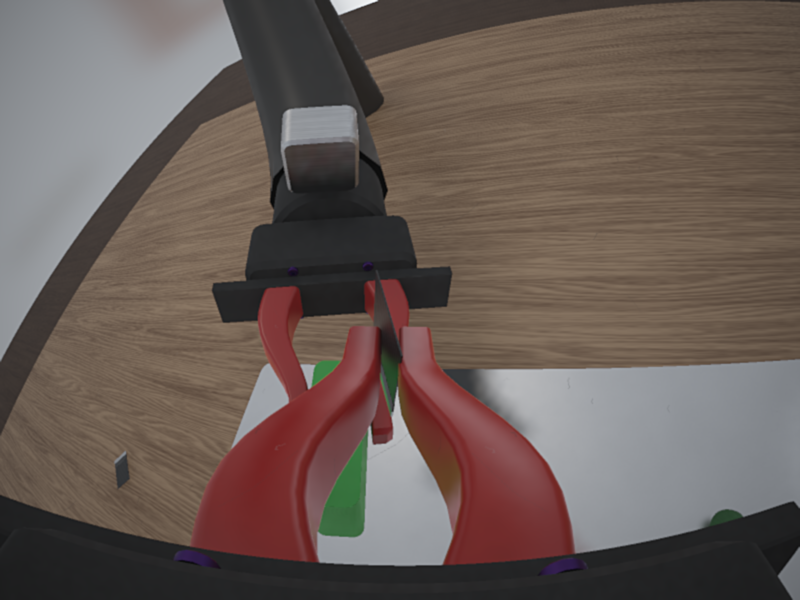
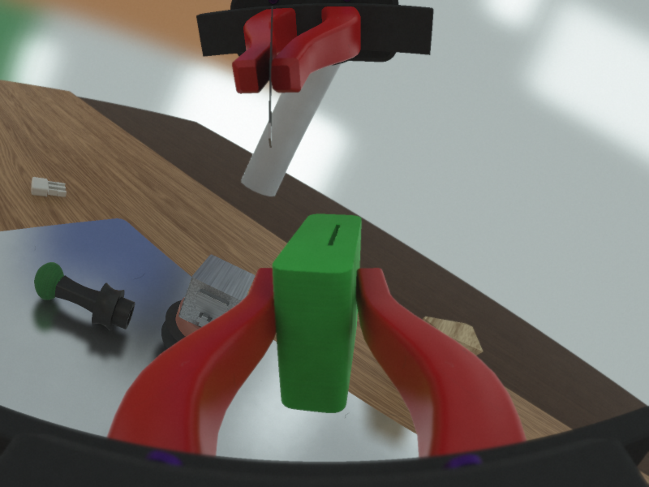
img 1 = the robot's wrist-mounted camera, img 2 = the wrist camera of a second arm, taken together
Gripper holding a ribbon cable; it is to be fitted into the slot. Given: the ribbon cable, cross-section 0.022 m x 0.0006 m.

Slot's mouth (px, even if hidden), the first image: (326, 436)
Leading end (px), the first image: (382, 381)
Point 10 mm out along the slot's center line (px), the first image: (323, 422)
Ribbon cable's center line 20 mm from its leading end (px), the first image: (385, 349)
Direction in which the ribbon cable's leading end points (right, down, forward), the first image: [-0.07, 0.55, 0.83]
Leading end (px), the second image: (270, 143)
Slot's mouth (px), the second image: (334, 233)
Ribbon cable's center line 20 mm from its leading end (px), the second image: (270, 76)
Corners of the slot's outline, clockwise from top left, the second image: (336, 223), (340, 223), (332, 245), (327, 245)
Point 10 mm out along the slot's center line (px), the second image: (334, 201)
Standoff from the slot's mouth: 27.4 mm
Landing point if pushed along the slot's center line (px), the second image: (272, 235)
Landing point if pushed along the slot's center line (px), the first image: (381, 424)
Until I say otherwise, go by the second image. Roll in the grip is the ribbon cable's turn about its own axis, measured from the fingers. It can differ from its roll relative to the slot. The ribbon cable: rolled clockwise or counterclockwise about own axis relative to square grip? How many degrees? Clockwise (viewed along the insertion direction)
15 deg counterclockwise
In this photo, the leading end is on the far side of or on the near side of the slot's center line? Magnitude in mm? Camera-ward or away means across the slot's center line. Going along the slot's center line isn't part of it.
1.5 mm to the near side
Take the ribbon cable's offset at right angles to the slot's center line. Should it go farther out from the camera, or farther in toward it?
Farther out from the camera, 1.5 mm.
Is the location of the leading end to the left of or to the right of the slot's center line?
Left
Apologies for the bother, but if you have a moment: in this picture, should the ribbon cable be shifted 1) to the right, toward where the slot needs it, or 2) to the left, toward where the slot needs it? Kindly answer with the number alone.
1
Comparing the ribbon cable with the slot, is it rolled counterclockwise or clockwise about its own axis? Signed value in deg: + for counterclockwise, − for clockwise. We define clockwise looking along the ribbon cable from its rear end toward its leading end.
+16
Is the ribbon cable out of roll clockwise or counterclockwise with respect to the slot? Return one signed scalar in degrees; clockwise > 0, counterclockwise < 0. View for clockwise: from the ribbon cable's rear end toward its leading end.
-16
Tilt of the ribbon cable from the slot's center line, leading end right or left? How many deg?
0 deg
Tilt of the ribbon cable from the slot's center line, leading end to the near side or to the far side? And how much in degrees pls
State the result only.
9 deg to the near side
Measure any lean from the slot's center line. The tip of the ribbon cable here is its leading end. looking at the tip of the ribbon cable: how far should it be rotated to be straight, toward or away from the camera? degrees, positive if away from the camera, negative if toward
+9°
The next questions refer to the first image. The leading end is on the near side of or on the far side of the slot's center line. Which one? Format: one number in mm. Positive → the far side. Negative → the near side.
+2.4
